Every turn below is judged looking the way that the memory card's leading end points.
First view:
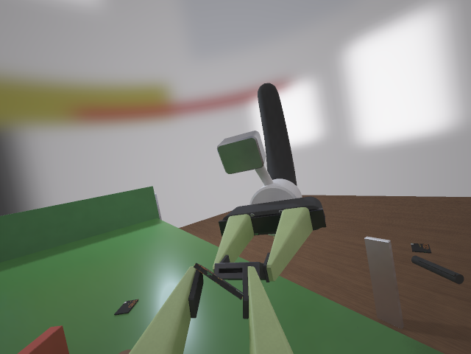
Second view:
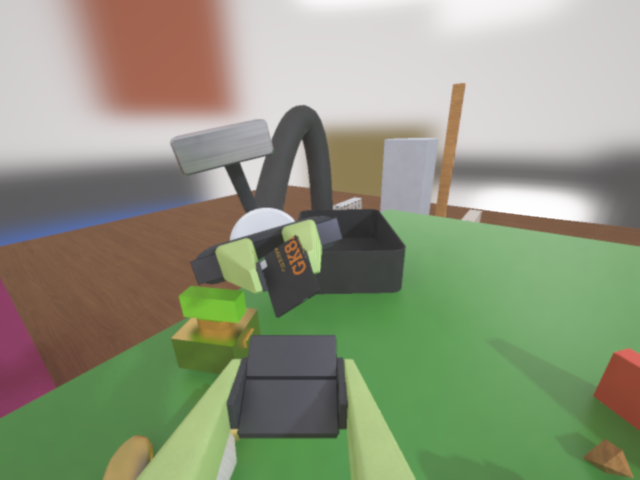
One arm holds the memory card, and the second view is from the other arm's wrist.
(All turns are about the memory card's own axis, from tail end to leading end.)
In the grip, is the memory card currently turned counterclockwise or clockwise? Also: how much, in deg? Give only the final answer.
clockwise, 30°
